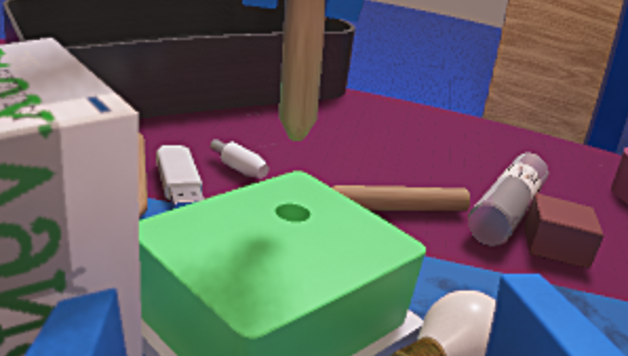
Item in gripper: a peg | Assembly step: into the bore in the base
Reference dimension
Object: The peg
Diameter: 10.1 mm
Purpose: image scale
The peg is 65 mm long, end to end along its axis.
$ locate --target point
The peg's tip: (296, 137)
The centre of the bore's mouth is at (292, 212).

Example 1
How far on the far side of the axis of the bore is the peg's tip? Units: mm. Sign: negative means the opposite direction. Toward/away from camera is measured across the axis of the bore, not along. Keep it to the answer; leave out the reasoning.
-3.1
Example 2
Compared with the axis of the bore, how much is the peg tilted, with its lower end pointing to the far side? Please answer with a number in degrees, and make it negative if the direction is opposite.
2
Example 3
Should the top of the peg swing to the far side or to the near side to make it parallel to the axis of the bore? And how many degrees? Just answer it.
far side, 2°
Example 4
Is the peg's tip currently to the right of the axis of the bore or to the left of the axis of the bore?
left
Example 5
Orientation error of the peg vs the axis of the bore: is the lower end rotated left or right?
right
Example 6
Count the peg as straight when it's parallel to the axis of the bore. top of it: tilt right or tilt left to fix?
right
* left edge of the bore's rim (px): (275, 210)
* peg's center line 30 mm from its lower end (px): (303, 30)
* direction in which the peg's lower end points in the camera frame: [-0.01, 0.81, 0.59]
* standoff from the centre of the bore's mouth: 25.1 mm
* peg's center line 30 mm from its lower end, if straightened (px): (309, 30)
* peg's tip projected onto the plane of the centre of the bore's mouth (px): (286, 217)
